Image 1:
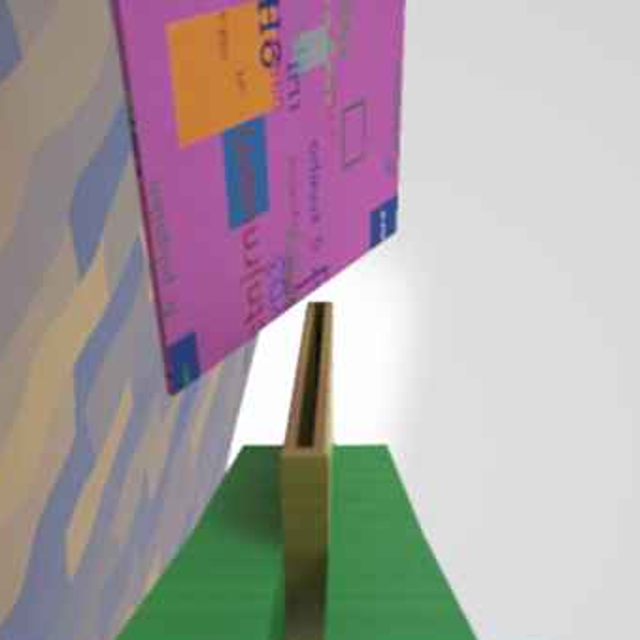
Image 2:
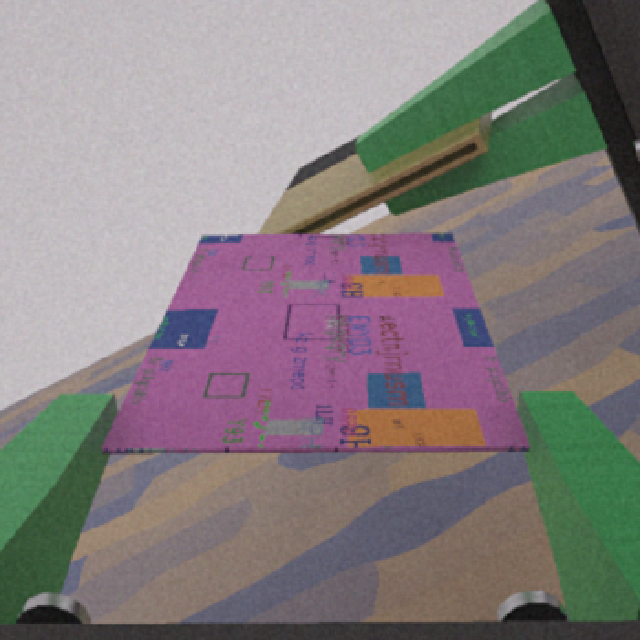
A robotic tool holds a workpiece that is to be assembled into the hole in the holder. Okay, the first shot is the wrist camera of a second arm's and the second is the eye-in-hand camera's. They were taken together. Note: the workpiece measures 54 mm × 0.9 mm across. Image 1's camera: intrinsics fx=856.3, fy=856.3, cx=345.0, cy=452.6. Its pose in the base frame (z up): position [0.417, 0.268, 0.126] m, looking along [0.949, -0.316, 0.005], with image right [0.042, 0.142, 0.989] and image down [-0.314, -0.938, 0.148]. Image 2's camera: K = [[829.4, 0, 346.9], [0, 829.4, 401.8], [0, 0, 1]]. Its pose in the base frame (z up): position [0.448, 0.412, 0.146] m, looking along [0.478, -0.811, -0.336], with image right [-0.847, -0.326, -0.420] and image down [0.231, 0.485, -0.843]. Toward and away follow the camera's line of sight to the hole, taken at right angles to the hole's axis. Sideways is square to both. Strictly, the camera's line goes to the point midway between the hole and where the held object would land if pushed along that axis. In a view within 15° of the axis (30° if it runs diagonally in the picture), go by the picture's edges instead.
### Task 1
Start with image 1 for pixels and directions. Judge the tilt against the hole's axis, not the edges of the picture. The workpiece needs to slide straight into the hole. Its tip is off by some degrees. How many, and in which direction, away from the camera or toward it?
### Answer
12 degrees, away from the camera.
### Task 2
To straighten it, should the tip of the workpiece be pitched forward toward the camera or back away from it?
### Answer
The tip should be pitched forward toward the camera.
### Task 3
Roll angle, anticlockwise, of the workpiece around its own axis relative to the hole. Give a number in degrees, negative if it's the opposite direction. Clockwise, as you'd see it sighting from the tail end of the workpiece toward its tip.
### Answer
-30
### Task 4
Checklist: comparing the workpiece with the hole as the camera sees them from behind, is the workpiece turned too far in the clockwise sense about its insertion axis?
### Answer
Yes
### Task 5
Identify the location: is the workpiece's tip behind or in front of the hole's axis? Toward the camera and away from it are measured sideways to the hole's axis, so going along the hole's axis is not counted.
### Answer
Behind
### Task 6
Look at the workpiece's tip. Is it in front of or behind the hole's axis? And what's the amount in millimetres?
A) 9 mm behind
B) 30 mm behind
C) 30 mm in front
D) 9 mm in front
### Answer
A
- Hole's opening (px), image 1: (314,357)
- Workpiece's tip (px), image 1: (301,300)
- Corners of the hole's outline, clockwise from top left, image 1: (314,303), (325,303), (313,444), (295,444)
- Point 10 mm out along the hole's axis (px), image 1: (312,278)
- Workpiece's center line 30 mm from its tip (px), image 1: (293,54)
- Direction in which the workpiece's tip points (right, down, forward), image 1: [0.00, 0.81, 0.59]
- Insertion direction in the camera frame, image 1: [0.00, 0.91, 0.41]
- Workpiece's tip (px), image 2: (327,235)
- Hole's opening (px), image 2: (360,202)
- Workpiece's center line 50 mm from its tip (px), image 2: (322,331)
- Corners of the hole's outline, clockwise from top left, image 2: (258,249), (472,142), (475,150), (262,255)
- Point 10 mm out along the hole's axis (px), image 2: (353,221)
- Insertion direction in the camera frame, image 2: [0.17, -0.57, 0.80]
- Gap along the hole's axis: 5 mm
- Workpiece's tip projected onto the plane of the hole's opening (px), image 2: (332,226)
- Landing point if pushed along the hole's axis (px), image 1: (302,338)
